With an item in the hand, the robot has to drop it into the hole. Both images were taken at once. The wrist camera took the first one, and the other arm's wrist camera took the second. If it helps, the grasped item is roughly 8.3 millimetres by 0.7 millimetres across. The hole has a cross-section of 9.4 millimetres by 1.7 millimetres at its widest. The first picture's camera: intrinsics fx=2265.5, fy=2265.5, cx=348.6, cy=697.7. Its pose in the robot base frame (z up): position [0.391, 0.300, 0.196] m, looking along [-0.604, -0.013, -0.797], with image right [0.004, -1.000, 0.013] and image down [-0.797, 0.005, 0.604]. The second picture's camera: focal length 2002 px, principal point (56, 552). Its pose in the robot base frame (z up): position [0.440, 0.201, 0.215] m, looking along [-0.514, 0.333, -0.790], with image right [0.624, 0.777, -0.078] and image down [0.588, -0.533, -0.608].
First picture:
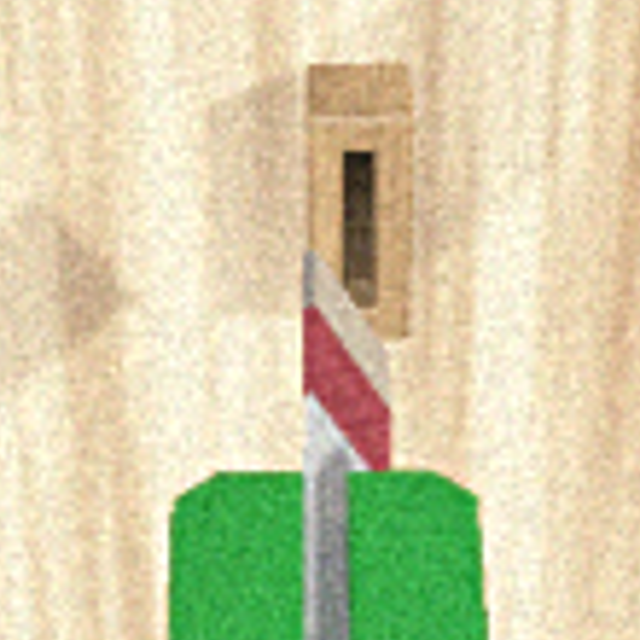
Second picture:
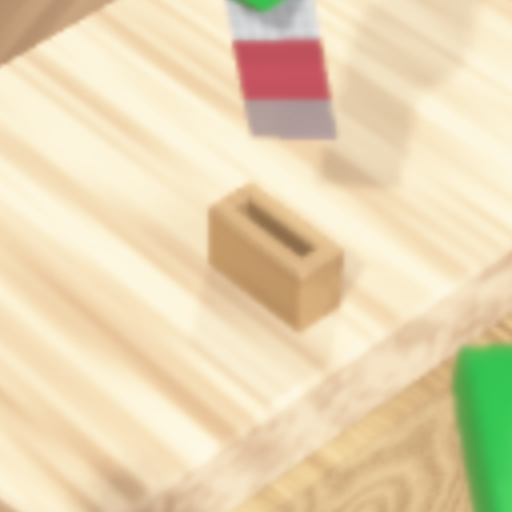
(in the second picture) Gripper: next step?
Swing the item's tail end 10° to the right and 11° toward the viewer, pivoting on its tip. Turn it 28° clockwise, as seen from its tail end. Move the item 1.6 mm to the left and 0.6 mm away from the viewer. Then guide it straight in.

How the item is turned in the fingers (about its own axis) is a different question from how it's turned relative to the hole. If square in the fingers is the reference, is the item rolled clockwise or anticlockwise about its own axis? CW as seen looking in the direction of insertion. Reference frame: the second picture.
Anticlockwise
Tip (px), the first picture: (348, 306)
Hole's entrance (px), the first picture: (359, 234)
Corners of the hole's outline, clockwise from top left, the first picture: (344, 154), (376, 154), (374, 310), (343, 310)
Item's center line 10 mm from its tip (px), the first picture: (349, 449)
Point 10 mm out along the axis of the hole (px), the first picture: (362, 319)
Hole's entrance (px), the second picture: (274, 226)
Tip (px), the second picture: (293, 137)
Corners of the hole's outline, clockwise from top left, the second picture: (235, 206), (248, 197), (315, 246), (301, 255)
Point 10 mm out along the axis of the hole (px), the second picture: (275, 146)
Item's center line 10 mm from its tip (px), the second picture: (275, 37)
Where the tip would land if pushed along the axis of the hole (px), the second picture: (291, 230)
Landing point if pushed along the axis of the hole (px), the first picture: (345, 207)

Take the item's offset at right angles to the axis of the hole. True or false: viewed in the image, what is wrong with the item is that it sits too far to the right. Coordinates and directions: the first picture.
False

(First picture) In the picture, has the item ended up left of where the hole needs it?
Yes
